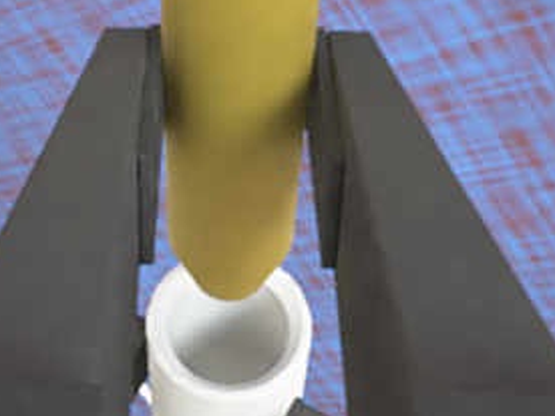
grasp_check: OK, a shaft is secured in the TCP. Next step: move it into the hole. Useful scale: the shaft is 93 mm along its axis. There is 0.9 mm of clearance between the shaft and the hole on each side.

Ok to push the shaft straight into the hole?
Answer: Yes. It's lined up and straight, so slide it straight in.
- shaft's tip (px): (228, 267)
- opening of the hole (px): (228, 320)
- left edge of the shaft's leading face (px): (190, 265)
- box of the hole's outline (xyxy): [166, 266, 290, 379]
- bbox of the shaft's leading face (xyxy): [191, 235, 266, 301]
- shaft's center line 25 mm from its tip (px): (232, 177)
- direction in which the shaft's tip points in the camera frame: [0.01, 0.70, 0.72]
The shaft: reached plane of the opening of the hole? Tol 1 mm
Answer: no
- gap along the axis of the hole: 0.0165 m
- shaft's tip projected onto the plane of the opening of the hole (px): (226, 318)
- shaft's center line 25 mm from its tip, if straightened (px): (232, 177)
